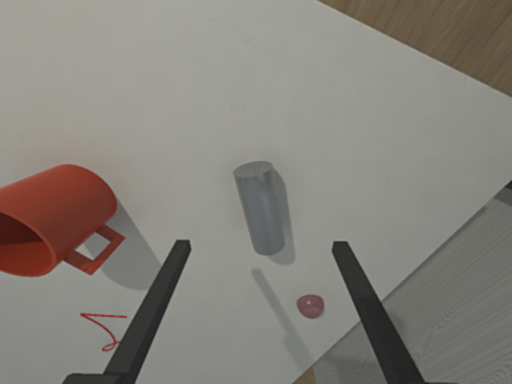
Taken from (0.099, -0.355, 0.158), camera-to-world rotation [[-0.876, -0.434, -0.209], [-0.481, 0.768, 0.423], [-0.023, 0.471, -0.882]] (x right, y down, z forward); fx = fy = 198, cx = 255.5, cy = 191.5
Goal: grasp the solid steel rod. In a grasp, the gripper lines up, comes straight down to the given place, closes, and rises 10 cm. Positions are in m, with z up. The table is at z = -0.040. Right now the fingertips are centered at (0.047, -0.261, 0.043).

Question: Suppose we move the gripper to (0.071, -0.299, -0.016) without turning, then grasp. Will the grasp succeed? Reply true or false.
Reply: false
